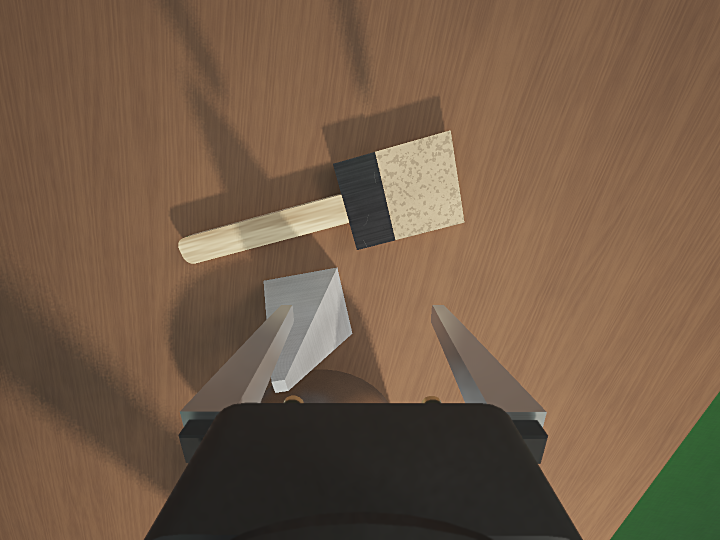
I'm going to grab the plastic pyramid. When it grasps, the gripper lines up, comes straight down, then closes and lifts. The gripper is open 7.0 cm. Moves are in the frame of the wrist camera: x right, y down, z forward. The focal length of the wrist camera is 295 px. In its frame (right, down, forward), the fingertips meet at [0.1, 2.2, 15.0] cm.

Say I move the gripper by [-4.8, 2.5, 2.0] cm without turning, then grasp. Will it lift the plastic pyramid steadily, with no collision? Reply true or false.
true
